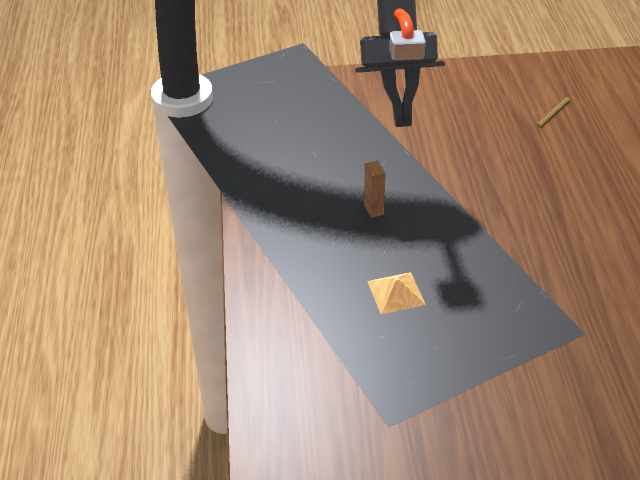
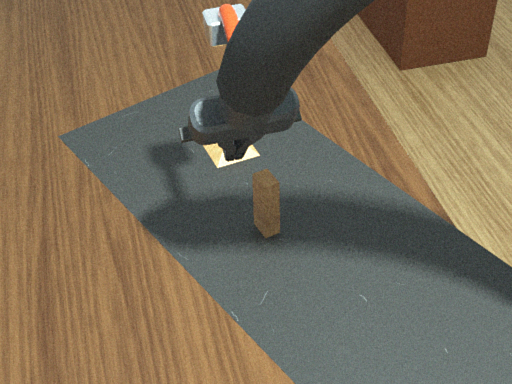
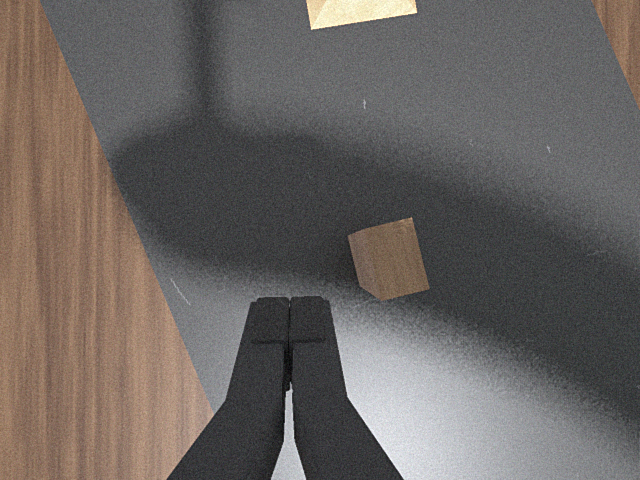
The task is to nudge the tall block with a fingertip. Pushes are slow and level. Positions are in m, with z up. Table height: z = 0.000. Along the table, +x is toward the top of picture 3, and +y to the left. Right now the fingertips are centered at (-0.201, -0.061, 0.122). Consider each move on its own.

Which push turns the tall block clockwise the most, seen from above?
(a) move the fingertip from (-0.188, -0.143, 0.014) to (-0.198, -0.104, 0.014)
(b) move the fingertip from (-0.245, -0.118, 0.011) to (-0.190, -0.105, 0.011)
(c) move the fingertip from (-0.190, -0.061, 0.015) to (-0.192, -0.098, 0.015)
(a)
